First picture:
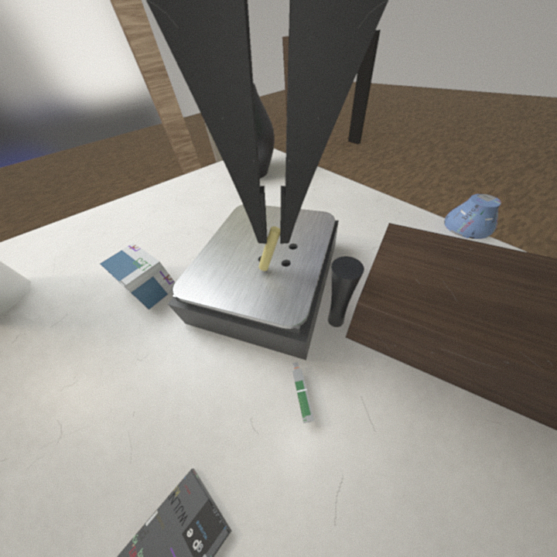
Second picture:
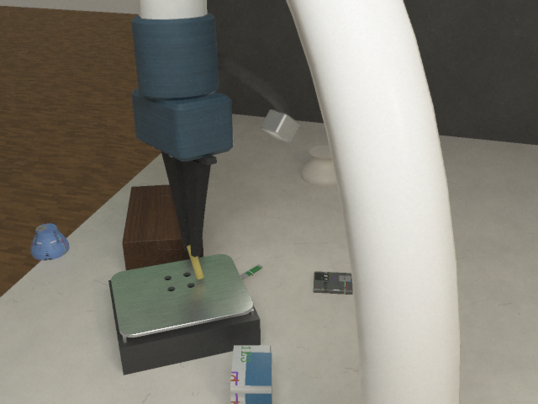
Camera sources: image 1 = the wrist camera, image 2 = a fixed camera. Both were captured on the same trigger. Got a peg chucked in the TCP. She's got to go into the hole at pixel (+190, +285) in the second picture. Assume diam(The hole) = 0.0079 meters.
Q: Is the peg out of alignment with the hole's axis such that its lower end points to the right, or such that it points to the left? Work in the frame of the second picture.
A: right
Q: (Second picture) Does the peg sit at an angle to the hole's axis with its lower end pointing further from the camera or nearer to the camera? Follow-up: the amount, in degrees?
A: 18° nearer
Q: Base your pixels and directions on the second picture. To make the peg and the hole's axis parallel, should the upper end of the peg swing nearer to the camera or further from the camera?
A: nearer
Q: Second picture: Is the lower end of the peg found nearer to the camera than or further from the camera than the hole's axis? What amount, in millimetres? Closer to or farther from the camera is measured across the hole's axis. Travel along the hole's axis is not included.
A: 7 mm further
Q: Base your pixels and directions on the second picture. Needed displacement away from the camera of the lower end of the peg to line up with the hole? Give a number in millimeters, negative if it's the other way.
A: -7
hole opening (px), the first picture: (262, 259)
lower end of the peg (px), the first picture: (263, 267)
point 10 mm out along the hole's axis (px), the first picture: (260, 249)
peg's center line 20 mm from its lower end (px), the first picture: (269, 247)
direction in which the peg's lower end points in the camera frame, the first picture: [-0.28, 0.66, 0.70]
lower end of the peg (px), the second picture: (200, 278)
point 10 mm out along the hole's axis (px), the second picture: (190, 277)
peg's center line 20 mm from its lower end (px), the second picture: (194, 260)
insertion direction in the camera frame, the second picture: [0.00, 0.88, 0.47]
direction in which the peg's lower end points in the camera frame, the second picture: [0.27, 0.94, 0.21]
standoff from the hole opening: 3 mm
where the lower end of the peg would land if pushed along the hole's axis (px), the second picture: (200, 280)
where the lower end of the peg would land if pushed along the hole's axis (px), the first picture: (263, 270)
